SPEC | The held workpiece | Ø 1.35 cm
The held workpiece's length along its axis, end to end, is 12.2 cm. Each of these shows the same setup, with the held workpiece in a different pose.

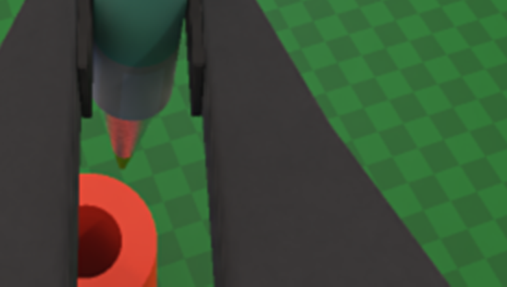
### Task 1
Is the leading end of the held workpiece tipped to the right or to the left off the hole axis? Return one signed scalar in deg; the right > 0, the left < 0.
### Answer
-4
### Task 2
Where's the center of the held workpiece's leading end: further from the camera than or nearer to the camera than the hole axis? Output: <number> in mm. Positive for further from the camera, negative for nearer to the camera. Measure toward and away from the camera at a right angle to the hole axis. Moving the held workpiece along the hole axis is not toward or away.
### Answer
2
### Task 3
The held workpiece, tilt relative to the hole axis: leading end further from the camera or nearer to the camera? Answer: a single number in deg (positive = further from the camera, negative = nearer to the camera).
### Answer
0
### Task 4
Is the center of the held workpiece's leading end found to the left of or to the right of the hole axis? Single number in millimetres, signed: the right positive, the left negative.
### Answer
8
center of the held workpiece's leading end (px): x=122, y=166

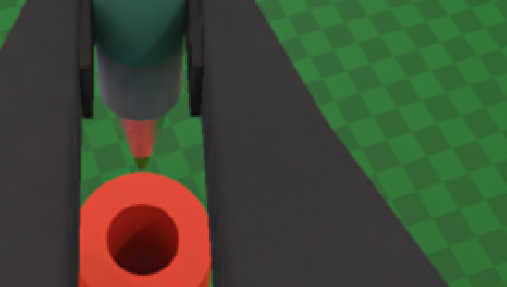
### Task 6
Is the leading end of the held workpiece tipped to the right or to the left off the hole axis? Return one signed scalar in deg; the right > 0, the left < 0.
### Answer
0
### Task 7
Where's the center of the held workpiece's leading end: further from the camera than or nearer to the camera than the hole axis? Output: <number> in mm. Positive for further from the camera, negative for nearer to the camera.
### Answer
0
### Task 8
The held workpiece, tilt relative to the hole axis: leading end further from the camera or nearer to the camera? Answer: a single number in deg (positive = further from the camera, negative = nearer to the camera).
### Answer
0
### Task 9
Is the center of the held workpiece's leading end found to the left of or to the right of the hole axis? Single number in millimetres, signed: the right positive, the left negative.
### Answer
0
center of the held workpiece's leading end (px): x=141, y=166

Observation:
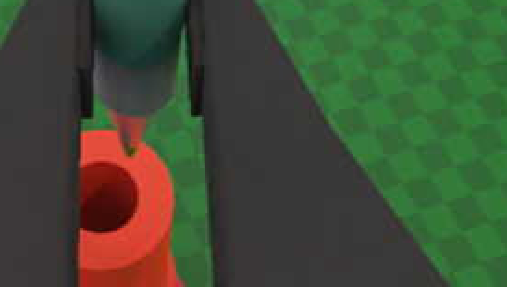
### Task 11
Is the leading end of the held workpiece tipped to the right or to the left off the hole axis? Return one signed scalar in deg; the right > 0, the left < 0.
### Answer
-1
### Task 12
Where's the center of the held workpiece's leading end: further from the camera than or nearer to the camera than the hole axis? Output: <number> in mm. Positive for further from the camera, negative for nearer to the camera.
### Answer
0
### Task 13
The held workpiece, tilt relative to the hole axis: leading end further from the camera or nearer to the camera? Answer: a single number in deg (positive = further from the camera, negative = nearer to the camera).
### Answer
2
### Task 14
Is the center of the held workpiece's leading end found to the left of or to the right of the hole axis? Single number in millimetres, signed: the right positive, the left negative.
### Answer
5
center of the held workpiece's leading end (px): x=129, y=155

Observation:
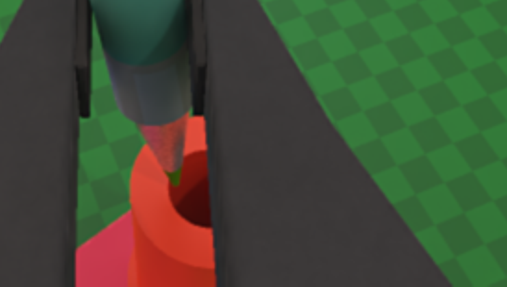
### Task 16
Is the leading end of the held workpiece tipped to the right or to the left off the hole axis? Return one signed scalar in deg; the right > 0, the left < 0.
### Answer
6
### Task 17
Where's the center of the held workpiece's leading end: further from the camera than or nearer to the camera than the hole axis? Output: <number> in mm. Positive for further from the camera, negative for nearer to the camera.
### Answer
-1
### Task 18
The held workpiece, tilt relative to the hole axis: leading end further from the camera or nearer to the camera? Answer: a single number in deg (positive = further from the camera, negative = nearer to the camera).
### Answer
-5
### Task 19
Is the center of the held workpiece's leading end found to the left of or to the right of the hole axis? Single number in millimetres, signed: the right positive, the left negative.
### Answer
-6
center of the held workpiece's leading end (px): x=175, y=182

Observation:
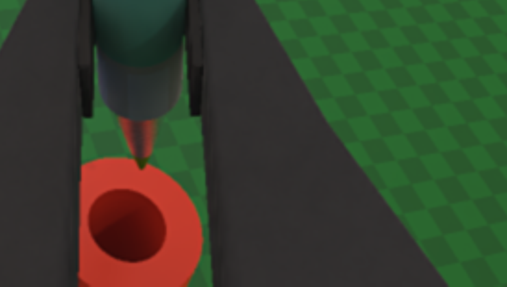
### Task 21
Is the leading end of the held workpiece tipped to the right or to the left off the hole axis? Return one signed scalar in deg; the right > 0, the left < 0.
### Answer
10
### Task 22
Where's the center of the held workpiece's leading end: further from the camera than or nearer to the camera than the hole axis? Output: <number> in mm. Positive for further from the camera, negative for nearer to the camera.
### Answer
5
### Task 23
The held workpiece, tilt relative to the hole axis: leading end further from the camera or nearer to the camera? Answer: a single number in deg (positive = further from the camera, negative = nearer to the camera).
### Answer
12
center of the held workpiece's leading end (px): x=141, y=166

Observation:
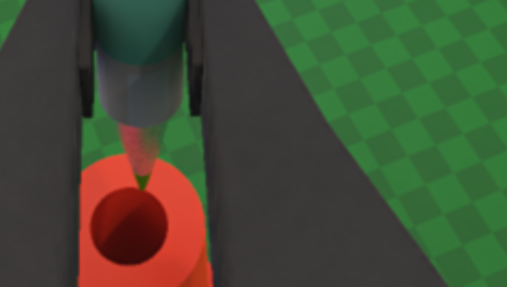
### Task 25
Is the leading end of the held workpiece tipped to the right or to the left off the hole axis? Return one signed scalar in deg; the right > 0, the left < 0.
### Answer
-5
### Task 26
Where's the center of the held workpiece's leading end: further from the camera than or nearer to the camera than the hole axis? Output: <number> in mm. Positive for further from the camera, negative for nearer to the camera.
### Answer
0
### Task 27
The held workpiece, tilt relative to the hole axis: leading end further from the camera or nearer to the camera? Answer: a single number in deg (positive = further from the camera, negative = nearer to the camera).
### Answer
-7
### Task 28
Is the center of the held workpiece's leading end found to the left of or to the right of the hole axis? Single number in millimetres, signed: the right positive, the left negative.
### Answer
4
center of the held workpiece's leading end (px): x=142, y=187
